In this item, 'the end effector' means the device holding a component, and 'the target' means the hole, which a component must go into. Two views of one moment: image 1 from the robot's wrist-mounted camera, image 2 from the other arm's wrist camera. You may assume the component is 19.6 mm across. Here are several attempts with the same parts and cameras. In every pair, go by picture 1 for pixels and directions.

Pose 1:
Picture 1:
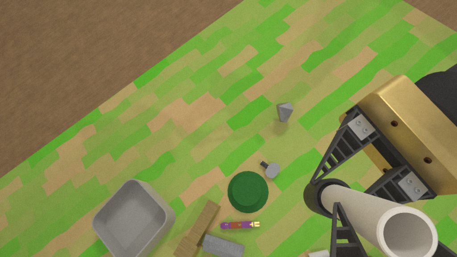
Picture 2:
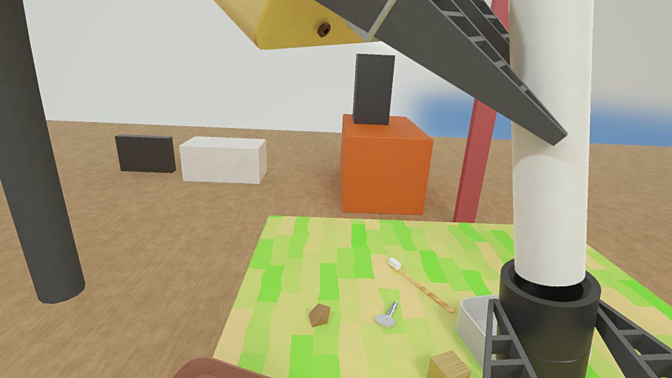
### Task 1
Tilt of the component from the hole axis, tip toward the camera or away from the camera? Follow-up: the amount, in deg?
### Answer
3° away
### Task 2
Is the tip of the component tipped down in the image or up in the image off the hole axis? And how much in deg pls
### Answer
6° up
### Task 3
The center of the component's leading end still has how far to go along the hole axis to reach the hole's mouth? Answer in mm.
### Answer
3.2 mm

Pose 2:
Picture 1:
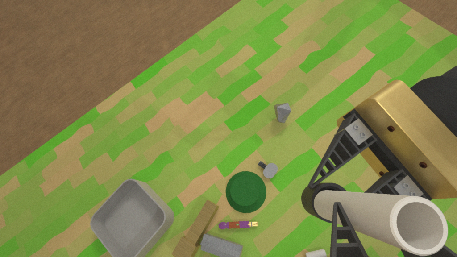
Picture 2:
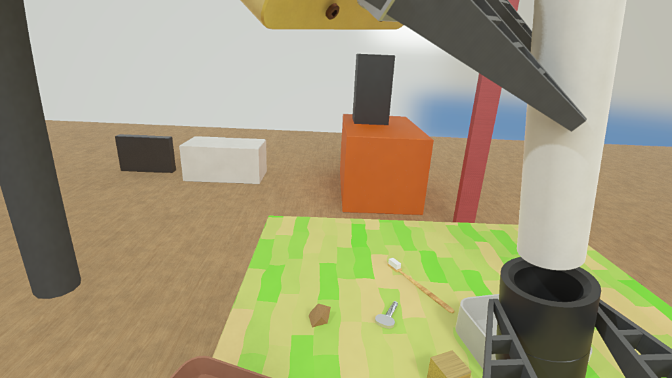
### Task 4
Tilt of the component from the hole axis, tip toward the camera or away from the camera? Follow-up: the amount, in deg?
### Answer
2° toward
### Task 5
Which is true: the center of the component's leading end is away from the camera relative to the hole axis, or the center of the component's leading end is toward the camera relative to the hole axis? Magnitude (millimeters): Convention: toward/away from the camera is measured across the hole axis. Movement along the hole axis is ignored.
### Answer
4.5 mm toward
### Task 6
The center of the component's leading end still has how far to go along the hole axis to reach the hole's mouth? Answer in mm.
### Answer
7.1 mm

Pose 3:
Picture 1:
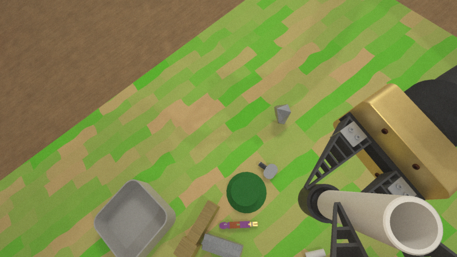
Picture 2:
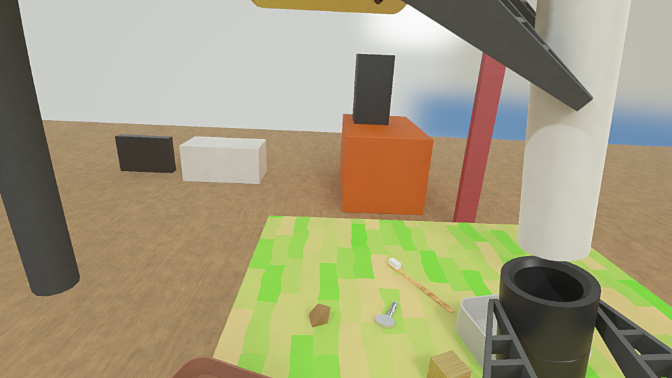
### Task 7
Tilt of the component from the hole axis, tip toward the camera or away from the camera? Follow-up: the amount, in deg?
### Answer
0°
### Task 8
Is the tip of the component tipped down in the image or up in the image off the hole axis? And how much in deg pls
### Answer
0°
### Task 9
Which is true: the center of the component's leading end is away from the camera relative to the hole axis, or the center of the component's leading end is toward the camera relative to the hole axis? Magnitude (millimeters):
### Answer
0.0 mm
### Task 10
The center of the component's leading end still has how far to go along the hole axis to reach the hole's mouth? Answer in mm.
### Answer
12.8 mm

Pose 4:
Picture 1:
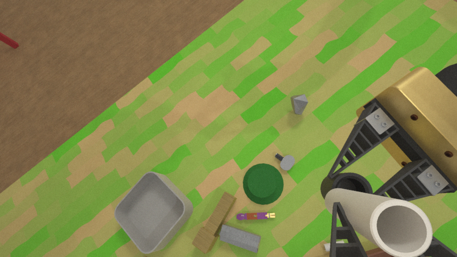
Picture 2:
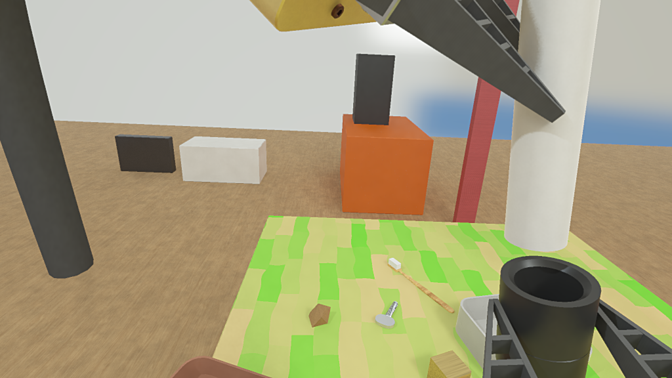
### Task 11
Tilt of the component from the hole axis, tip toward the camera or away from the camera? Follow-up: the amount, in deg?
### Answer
3° away
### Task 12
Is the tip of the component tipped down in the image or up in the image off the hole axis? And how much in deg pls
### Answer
1° up
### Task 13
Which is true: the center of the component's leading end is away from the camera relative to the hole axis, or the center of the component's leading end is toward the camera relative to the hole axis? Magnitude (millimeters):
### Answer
9.6 mm toward
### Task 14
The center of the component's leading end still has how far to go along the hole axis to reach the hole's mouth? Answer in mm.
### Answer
7.7 mm
